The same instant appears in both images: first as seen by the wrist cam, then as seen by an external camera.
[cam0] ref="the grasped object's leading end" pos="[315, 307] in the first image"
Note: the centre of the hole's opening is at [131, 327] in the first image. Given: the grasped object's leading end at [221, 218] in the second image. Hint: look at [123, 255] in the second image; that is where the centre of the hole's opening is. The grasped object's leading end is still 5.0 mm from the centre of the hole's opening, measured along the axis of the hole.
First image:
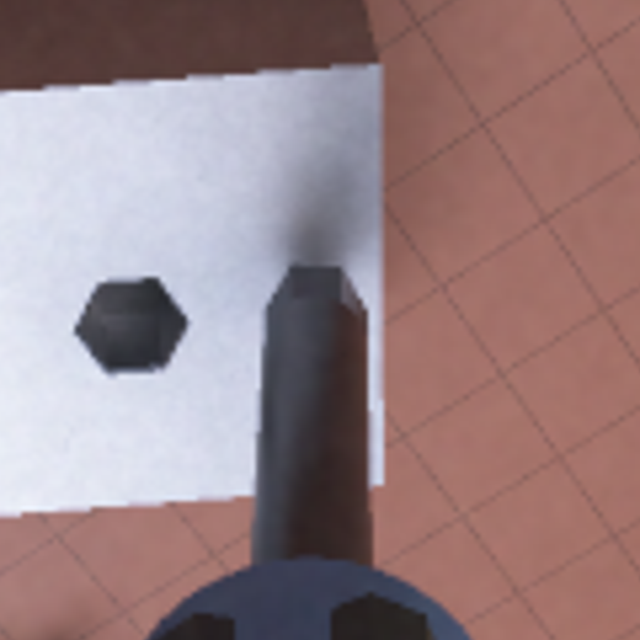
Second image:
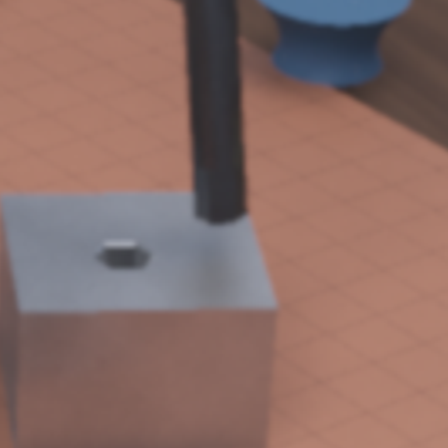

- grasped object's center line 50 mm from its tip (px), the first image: [311, 538]
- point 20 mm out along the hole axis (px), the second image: [129, 146]
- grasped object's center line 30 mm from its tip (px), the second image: [212, 44]
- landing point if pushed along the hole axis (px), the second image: [219, 244]
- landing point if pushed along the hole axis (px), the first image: [310, 280]

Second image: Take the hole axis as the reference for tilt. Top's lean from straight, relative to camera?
8° away from the camera.

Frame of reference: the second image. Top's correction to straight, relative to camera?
8° toward the camera.

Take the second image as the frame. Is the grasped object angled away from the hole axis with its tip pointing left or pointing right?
right

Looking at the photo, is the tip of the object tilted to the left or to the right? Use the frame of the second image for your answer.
To the right.

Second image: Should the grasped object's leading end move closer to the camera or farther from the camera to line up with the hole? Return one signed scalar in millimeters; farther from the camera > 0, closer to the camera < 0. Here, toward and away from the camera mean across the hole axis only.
-5.7

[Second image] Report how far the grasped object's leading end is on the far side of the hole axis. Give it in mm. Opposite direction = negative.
5.7
